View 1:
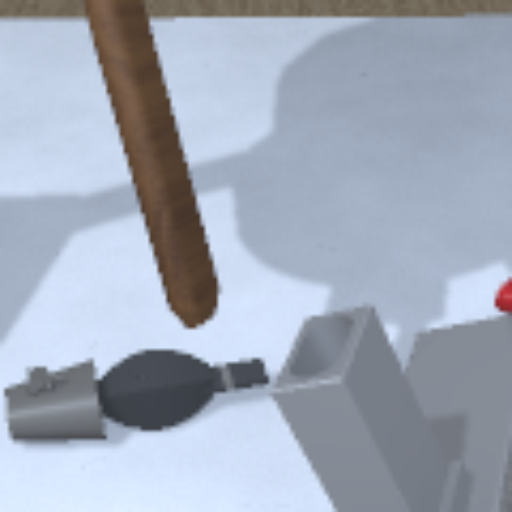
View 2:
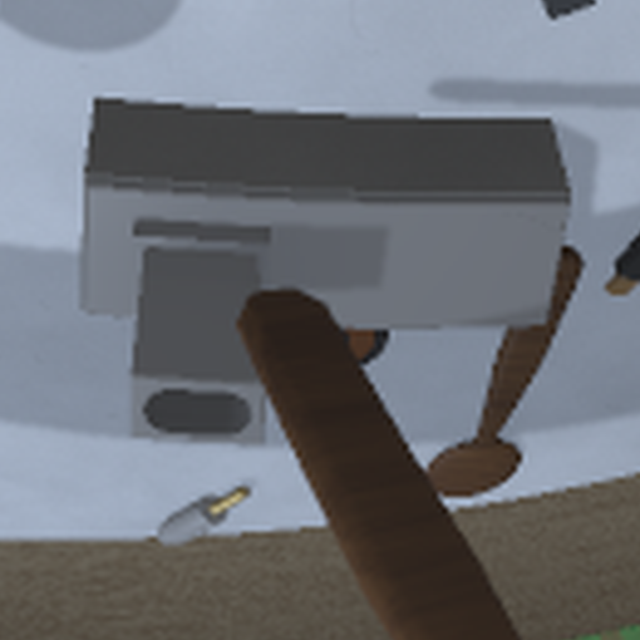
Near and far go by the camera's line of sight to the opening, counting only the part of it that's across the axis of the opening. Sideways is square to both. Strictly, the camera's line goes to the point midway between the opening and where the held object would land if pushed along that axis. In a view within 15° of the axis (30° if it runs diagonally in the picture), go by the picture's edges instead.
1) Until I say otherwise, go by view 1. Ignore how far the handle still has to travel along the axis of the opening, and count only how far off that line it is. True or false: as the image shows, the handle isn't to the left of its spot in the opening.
False
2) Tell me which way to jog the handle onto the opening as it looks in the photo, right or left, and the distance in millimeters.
Right, 15 millimeters
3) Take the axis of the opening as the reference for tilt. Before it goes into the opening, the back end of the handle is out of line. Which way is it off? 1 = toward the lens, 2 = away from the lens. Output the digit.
2
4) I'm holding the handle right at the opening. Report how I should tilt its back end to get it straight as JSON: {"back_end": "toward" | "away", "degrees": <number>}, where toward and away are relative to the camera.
{"back_end": "toward", "degrees": 9}
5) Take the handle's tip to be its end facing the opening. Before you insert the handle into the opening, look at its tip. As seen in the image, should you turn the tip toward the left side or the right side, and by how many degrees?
The right side, 13 degrees
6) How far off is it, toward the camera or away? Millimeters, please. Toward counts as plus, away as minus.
-20 mm
